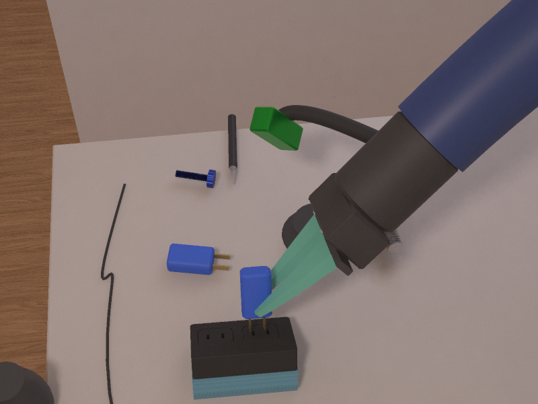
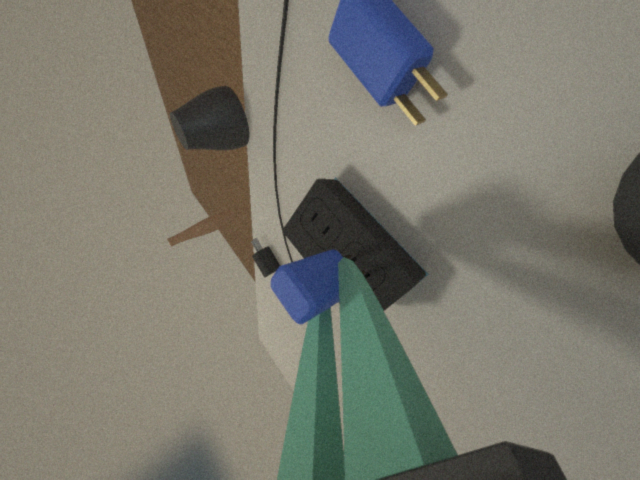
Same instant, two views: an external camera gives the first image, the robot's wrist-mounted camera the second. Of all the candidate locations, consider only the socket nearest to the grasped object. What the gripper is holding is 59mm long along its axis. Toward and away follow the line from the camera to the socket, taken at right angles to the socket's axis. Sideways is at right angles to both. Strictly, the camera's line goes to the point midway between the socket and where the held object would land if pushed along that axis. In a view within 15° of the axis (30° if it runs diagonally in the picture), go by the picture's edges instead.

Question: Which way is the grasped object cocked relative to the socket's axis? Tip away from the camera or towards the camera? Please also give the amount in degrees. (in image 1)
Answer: 0°
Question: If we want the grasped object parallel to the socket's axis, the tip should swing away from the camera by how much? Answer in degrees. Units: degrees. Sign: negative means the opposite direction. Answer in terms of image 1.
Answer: 0
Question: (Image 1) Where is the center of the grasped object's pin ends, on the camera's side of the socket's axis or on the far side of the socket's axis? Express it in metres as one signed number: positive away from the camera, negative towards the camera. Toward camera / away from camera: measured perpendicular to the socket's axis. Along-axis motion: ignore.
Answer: 0.000
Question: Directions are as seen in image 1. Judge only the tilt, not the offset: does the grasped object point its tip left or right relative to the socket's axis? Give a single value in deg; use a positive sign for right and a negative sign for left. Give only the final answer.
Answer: 0
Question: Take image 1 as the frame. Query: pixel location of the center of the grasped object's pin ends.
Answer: (257, 329)
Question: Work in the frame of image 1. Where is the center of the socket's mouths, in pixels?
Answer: (260, 332)
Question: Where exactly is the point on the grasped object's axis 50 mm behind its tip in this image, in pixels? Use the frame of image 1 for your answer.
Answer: (255, 279)
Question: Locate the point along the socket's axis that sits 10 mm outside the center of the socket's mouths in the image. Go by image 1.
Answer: (260, 322)
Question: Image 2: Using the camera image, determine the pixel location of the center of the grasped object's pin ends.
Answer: (354, 266)
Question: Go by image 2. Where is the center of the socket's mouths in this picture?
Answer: (358, 268)
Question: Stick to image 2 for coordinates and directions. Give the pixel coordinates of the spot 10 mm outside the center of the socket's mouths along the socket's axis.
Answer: (351, 272)
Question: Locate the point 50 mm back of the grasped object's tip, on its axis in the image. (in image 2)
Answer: (301, 289)
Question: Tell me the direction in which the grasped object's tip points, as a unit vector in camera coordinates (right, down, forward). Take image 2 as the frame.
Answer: [0.59, -0.14, 0.80]
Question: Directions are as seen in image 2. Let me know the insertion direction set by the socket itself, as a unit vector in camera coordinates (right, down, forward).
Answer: [0.58, -0.15, 0.80]
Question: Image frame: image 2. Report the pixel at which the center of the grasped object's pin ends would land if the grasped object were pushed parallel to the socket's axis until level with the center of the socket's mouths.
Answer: (356, 265)
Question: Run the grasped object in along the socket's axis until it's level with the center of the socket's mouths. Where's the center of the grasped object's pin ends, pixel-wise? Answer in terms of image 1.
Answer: (257, 332)
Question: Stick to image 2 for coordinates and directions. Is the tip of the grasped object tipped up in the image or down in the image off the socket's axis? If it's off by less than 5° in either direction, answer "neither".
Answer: neither
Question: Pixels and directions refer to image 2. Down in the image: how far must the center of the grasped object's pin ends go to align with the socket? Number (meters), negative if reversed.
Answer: 0.003
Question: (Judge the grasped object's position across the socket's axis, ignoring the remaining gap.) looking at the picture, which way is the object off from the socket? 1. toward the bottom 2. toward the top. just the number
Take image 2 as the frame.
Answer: 2
